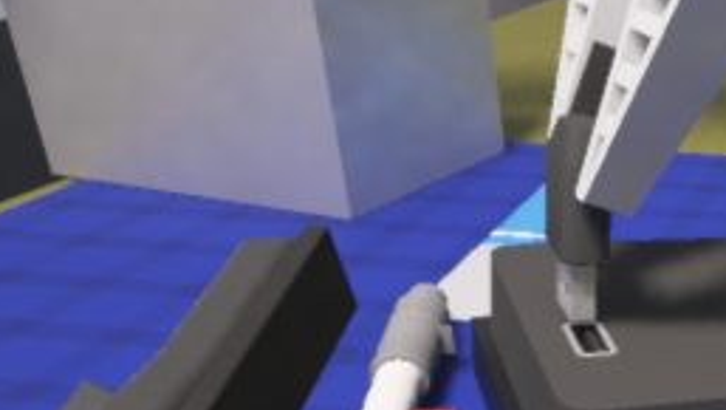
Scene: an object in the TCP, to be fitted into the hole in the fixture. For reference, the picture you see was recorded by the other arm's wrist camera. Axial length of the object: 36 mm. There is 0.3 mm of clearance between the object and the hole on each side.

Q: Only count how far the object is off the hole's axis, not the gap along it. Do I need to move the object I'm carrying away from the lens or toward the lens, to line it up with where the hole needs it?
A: I need to move it toward the lens.
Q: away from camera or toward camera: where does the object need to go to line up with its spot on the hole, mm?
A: toward camera, 9.3 mm
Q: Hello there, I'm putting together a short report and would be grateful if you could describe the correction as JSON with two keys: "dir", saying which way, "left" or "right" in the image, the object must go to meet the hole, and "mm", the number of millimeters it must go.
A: {"dir": "right", "mm": 2.6}
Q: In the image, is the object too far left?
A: Yes
